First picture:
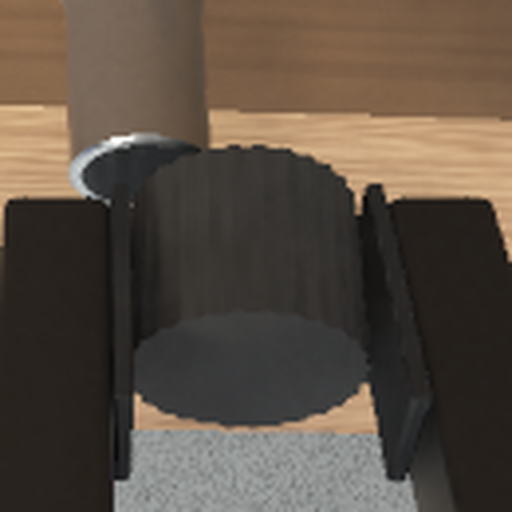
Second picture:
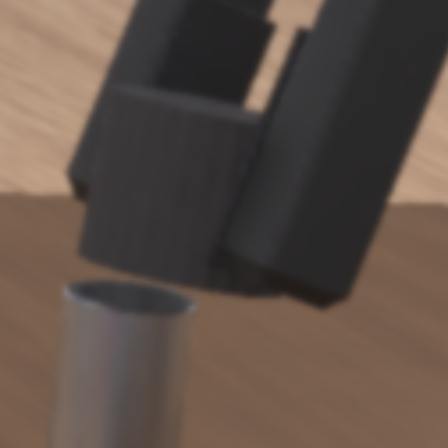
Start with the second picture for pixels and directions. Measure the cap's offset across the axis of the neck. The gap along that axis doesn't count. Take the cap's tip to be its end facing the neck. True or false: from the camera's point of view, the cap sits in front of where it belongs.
True

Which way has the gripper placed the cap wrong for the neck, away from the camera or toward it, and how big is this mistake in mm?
Toward the camera, 6.7 mm.

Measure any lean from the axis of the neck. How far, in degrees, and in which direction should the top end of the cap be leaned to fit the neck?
5° to the left

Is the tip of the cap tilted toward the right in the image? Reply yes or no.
no

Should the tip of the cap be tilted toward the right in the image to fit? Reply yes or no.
yes

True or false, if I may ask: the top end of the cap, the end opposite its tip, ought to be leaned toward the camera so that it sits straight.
True

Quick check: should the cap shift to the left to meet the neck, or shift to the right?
It should shift to the left.

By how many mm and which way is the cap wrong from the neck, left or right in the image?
3.9 mm right

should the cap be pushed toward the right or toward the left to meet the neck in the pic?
toward the left
